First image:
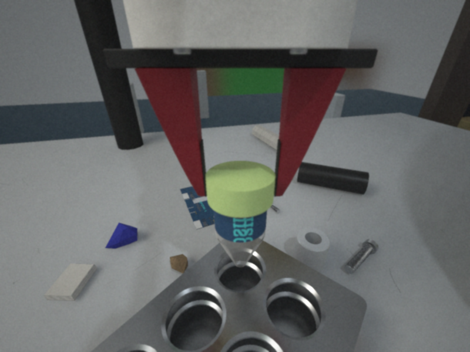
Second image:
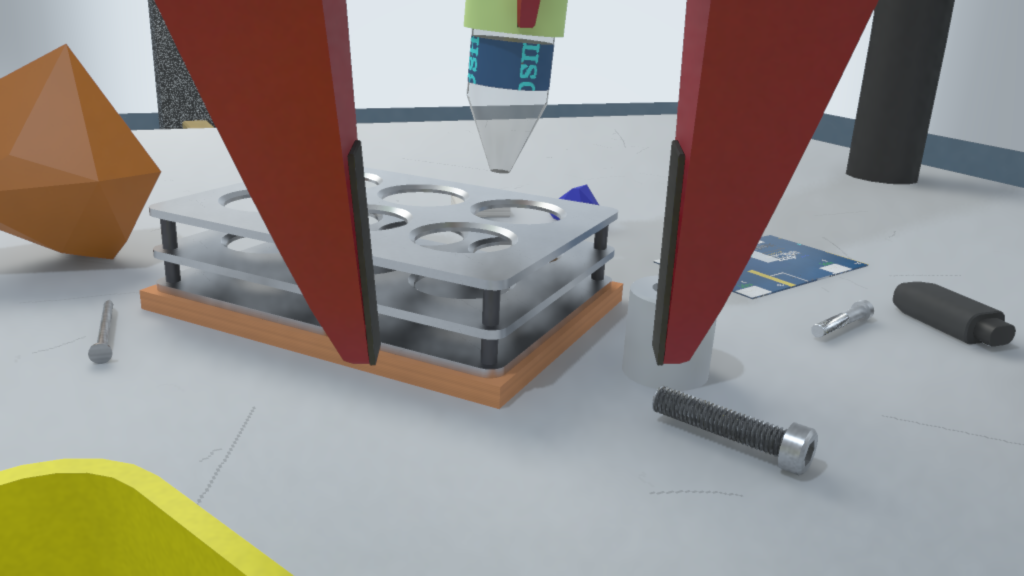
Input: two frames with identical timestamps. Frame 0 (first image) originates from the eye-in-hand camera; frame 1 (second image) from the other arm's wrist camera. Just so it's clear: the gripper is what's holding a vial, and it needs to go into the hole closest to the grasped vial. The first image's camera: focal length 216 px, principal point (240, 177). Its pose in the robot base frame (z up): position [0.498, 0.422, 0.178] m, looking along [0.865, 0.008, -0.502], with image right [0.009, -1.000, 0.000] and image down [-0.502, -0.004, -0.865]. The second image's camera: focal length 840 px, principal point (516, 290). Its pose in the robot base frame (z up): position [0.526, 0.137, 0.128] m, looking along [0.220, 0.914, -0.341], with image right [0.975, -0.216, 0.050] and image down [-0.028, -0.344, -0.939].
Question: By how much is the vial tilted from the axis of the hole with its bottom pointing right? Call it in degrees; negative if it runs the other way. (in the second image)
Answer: -3
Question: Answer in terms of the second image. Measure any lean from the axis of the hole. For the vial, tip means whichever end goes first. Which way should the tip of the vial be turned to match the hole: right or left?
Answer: Right
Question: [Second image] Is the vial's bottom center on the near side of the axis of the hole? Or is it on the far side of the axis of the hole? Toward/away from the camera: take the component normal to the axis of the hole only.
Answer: near side
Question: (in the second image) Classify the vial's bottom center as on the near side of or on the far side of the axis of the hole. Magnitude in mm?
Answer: near side, 2 mm
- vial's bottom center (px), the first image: (240, 262)
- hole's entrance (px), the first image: (240, 267)
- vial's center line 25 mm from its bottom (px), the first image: (240, 230)
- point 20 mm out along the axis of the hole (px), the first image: (240, 247)
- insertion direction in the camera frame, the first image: [0.00, 0.87, 0.50]
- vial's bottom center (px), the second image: (500, 171)
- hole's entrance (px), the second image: (518, 211)
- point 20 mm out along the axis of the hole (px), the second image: (520, 156)
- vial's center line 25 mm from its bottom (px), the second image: (507, 99)
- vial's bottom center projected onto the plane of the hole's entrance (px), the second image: (498, 211)
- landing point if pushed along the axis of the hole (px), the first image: (240, 277)
